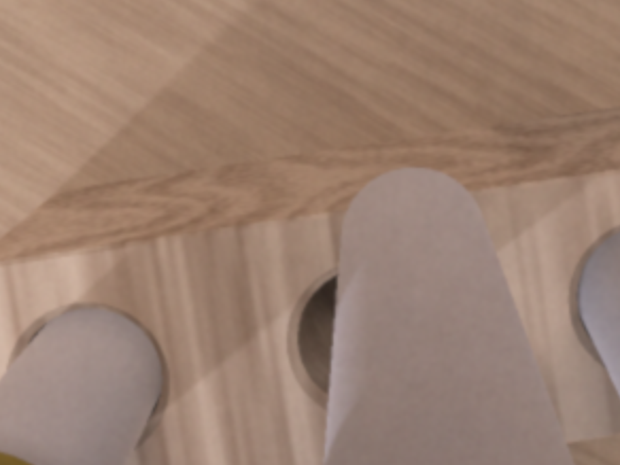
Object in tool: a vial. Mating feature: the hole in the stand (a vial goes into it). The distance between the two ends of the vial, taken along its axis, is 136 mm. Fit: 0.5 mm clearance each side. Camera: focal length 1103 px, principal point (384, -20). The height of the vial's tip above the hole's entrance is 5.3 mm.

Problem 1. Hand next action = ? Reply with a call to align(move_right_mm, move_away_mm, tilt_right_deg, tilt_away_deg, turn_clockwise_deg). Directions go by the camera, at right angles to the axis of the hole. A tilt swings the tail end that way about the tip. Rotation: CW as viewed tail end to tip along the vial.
align(-9.0, 22.2, -1, -1, 0)
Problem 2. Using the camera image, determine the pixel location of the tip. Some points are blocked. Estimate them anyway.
(413, 237)
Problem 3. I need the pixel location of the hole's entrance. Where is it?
(368, 341)
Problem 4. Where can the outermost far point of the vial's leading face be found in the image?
(414, 300)
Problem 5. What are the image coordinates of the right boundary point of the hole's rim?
(441, 340)
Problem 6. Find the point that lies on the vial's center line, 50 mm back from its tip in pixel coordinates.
(428, 341)
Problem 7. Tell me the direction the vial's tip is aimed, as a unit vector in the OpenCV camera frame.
[-0.02, -0.07, 1.00]
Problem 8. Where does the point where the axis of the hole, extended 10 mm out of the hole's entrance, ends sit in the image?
(368, 362)
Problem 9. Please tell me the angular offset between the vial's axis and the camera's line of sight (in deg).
17.4°
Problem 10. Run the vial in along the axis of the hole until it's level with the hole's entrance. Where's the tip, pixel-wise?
(412, 229)
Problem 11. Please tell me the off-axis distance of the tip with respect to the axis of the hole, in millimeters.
24.0 mm
